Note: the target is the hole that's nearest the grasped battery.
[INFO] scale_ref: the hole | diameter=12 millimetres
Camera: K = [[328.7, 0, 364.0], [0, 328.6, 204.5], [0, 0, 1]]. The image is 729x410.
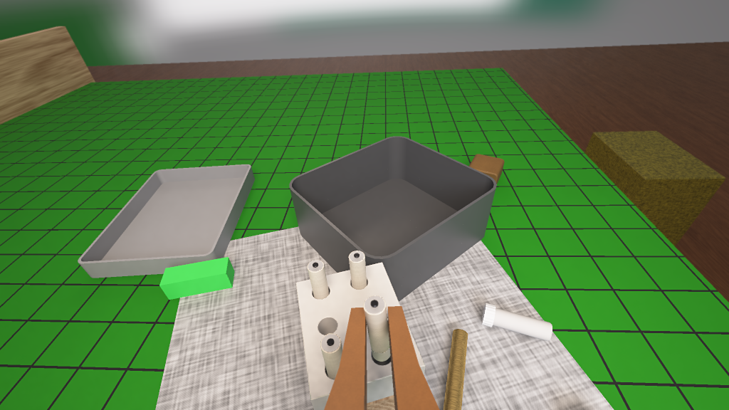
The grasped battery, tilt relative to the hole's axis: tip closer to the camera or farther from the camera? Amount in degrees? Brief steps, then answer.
Tip at (381,352)
30 mm back along its center line: (377,321)
If it were straight, that would be at (380,320)
The difference has a component of 0.6 px closer to the camera
At about 1.84 px/mm, that's 0.6 / 1.84 = 0.3 mm
Its top leans asin(0.3 / 30) = 1° that way, so its tip points farther from the camera
Answer: 1° farther
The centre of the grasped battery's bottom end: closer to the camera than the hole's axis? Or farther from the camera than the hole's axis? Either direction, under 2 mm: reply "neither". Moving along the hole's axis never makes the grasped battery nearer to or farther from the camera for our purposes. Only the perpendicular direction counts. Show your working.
Tip at (381,352), hole at (382,354)
Gap along the axis ≈ 7.4 mm
Pushed straight in, it lands at (381,359)
Its miss has a component of 4.6 px closer to the camera
Scale that way ≈ 1.75 px/mm
Offset = 4.6 / 1.75 = 2.6 mm
Answer: closer
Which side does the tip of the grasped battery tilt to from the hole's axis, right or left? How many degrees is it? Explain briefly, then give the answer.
Tip at (381,352)
30 mm back along its center line: (377,321)
If it were straight, that would be at (380,320)
The difference has a component of 3.6 px left
At about 2.06 px/mm, that's 3.6 / 2.06 = 1.7 mm
Its top leans asin(1.7 / 30) = 3° that way, so its tip points right
Answer: 3° right
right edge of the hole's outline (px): (392,354)
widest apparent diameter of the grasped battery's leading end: 19 px
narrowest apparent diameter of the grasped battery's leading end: 18 px
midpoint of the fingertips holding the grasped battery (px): (376,316)
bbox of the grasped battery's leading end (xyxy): [372, 343, 390, 361]
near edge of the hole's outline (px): (382,365)
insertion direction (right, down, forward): [0.05, 0.79, 0.62]
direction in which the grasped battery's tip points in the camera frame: [0.11, 0.78, 0.62]
